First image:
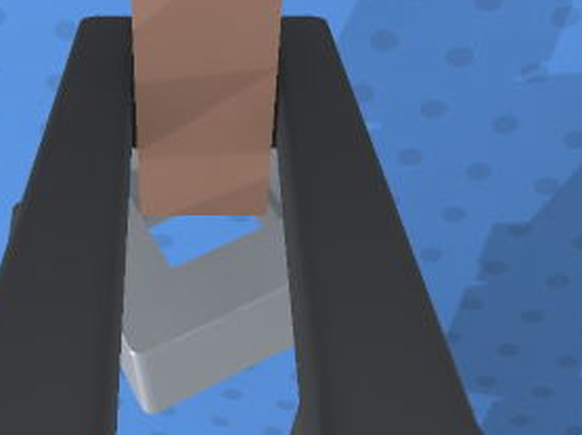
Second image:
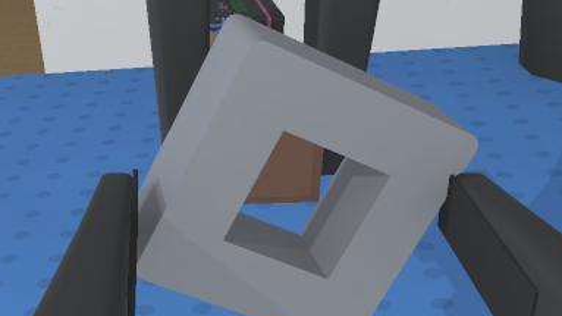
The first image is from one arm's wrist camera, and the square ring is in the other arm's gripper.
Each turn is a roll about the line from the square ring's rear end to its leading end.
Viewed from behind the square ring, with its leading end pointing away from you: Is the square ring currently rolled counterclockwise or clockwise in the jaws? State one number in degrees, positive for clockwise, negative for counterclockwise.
26

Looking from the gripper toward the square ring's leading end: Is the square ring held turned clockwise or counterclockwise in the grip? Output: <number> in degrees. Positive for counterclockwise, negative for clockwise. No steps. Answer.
-26
